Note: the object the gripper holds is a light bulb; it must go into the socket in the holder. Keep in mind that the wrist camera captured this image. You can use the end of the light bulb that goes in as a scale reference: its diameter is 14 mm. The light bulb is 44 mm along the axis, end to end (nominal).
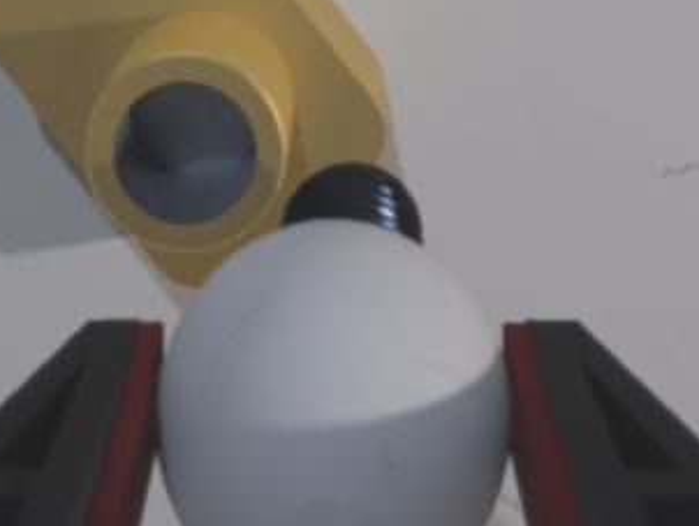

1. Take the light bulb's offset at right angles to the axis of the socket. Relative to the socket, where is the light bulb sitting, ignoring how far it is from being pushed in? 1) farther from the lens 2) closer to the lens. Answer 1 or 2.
1
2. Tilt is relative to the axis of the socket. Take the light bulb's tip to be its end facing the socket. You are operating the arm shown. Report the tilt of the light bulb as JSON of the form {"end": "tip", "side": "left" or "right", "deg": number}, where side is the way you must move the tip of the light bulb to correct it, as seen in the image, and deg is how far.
{"end": "tip", "side": "left", "deg": 2}
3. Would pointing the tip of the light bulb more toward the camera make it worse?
Yes
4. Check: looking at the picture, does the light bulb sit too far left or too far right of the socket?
Too far right
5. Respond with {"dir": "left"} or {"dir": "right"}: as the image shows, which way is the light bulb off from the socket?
{"dir": "right"}
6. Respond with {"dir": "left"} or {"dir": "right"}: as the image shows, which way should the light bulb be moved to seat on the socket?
{"dir": "left"}
